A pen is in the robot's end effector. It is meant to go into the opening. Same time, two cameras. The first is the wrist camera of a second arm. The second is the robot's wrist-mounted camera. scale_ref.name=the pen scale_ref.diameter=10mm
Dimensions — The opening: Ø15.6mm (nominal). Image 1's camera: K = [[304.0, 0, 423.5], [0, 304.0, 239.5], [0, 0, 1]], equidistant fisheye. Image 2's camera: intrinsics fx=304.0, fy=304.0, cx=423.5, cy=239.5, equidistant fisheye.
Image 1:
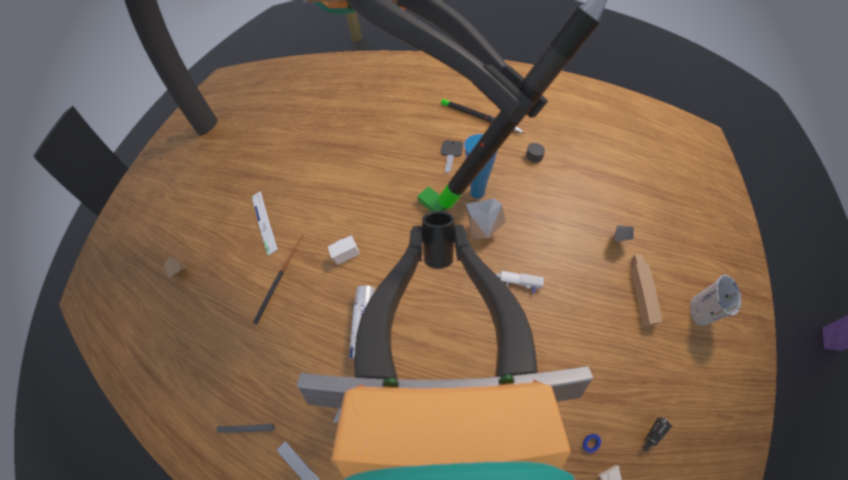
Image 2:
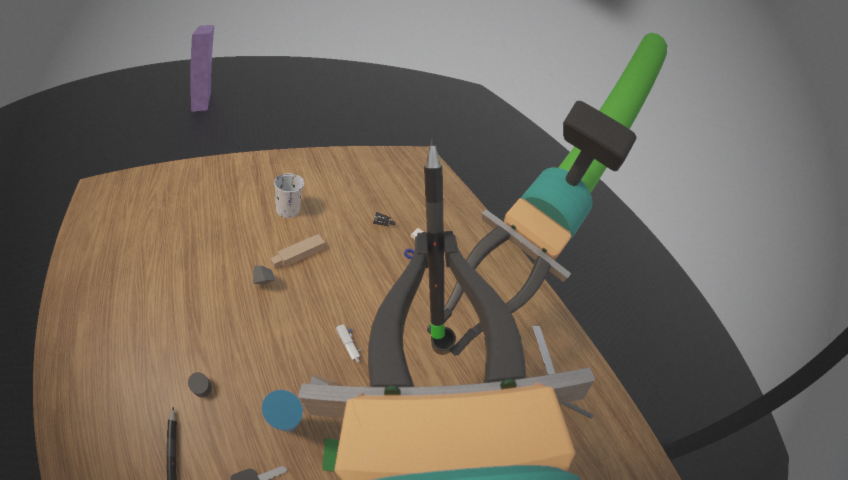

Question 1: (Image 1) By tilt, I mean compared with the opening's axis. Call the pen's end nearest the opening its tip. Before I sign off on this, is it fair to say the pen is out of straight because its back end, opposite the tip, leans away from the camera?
No

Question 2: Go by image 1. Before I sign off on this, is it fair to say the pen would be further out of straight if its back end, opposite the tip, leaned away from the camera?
No

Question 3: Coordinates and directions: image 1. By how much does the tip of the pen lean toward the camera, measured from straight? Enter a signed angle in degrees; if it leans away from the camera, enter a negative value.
-25°

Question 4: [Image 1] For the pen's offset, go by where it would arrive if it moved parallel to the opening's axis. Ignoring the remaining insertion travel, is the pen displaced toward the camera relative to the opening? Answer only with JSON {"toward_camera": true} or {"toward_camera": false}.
{"toward_camera": false}

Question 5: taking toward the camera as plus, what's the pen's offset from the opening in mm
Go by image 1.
-2.2 mm

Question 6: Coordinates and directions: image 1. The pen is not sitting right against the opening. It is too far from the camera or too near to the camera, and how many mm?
Too far from the camera, by 2.2 mm.

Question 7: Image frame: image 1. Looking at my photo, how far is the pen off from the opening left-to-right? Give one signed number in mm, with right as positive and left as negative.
+4.1 mm

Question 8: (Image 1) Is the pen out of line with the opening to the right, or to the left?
right

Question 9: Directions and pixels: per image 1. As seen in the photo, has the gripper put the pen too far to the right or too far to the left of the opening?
It has put it too far to the right.

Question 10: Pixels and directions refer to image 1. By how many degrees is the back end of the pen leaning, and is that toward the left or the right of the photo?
25°, toward the right.
